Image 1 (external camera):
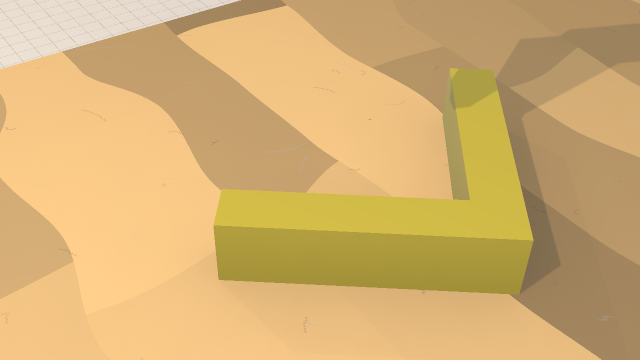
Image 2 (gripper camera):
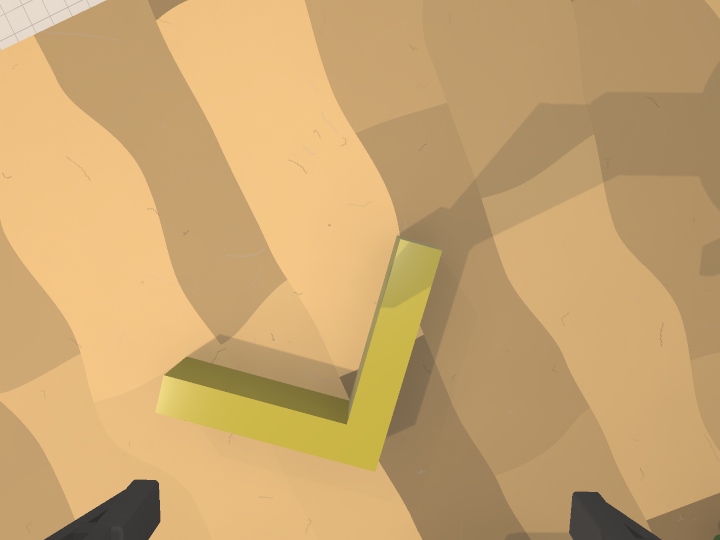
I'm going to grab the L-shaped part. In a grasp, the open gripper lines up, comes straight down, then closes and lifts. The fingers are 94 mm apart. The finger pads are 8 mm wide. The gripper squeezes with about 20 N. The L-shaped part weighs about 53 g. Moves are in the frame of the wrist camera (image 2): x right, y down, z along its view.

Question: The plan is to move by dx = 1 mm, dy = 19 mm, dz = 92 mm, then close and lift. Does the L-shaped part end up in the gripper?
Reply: No
